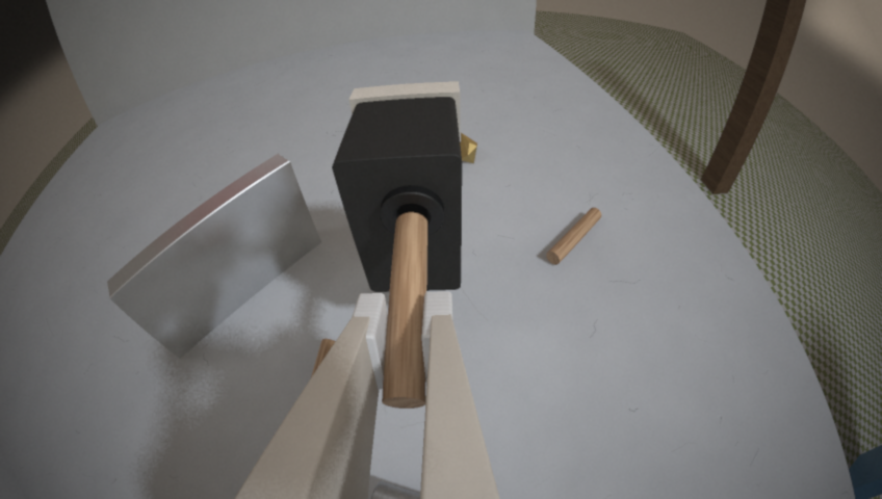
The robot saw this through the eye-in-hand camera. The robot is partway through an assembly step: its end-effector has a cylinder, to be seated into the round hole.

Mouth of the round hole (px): (411, 217)
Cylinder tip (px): (411, 224)
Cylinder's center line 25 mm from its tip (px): (408, 285)
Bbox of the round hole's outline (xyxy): [395, 205, 427, 228]
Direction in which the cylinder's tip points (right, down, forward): [-0.01, -0.76, 0.65]
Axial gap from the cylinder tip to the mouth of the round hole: 3 mm
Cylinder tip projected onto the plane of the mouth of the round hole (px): (412, 217)
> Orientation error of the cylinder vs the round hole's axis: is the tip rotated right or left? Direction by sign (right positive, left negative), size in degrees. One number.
0
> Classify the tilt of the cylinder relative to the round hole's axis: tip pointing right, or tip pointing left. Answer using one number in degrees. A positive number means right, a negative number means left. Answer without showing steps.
0
